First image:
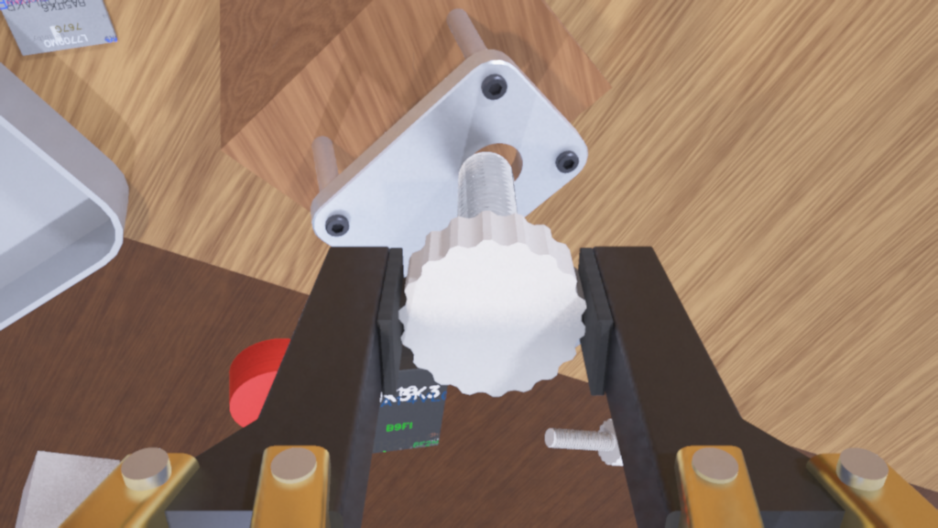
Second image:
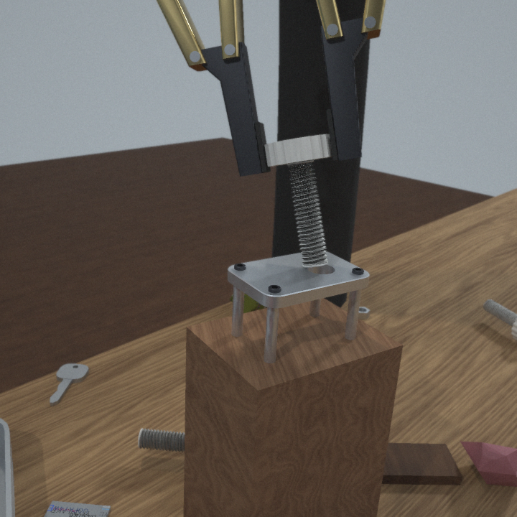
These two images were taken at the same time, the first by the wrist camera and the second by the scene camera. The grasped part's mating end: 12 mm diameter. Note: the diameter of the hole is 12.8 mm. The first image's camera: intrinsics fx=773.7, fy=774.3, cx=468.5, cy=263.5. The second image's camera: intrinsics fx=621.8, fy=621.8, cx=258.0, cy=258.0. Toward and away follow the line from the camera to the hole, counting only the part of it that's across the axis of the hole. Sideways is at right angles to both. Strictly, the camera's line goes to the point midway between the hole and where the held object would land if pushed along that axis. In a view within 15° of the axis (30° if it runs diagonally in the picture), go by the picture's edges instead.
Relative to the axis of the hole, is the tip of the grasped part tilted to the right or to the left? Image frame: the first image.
Right

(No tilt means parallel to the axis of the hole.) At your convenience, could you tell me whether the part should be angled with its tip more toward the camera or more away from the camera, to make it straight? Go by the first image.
Toward

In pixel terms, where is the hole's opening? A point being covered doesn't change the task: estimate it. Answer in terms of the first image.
[494, 168]

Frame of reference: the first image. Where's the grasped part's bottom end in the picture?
[485, 176]

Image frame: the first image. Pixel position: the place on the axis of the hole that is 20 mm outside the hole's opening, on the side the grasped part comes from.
[521, 224]

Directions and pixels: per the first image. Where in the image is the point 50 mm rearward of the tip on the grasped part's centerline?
[491, 304]

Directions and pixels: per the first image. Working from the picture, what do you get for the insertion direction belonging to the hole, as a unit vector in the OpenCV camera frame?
[-0.24, -0.64, 0.73]

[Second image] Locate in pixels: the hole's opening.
[320, 268]

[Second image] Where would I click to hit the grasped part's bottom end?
[315, 264]

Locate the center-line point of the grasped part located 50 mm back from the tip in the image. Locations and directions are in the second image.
[298, 151]

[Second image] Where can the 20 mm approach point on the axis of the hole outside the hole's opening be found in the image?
[324, 225]

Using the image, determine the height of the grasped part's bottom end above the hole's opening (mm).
1.8 mm

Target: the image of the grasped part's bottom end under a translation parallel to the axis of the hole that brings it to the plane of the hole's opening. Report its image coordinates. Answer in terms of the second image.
[315, 268]

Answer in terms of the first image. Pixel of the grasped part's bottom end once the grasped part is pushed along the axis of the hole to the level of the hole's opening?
[483, 171]

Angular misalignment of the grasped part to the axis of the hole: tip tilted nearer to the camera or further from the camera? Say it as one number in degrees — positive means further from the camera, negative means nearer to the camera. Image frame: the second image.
-12

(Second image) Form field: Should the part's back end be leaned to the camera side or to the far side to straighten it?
The back end should be leaned 12° to the camera side.
